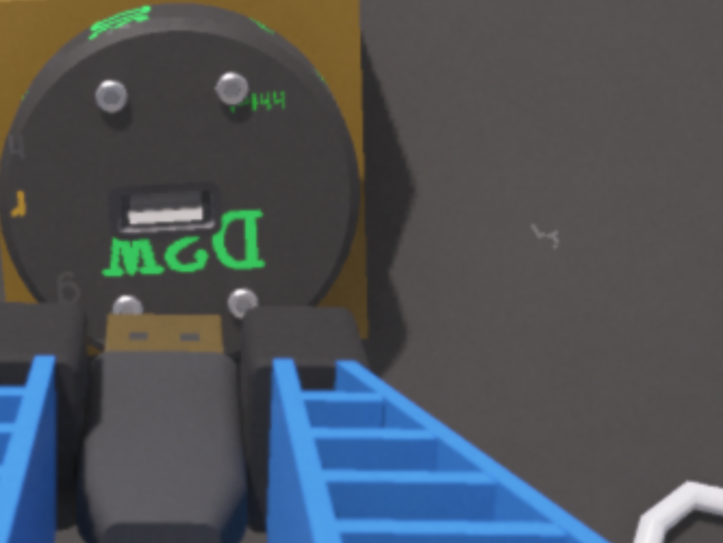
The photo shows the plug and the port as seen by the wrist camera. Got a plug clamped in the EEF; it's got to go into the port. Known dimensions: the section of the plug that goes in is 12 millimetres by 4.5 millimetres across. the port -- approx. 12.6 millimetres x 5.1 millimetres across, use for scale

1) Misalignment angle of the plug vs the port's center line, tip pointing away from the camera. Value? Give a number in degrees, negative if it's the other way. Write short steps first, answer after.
If it were straight, the plug would be seen about 20° from end-on
It's seen about 25° from end-on
Its rear end leans 25 - 20 = 5° farther from the camera, so its tip points closer to the camera
Answer: -5
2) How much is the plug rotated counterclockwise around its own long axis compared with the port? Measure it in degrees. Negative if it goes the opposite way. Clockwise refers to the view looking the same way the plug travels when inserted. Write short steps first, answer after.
Across its tip, its midline runs from (107, 331) to (220, 333)
Matched to the port, that would run from (107, 335) to (220, 329)
So it's rolled about 4° clockwise
Answer: -4
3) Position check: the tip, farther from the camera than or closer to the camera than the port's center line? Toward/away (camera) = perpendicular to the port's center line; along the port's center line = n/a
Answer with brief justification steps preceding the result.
Tip at (164, 332), port at (165, 211)
Gap along the axis ≈ 44.5 mm
Pushed straight in, it lands at (166, 216)
Its miss has a component of 4.9 px farther from the camera
Scale that way ≈ 7.3 px/mm
Offset = 4.9 / 7.3 = 0.7 mm
Answer: Farther
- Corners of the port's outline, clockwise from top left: (116, 195), (212, 190), (214, 227), (119, 233)
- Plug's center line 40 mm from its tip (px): (161, 537)
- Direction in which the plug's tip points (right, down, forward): [0.00, -0.40, 0.92]
